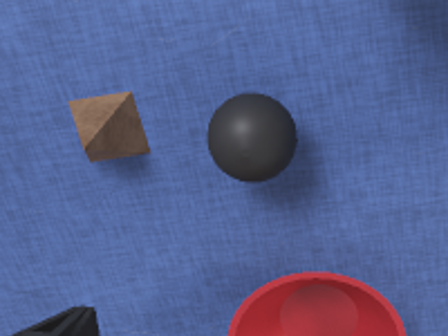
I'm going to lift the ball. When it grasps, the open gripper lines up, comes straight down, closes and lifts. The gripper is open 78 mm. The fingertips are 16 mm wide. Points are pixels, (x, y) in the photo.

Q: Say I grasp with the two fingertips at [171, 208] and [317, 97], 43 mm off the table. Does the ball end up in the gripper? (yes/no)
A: no
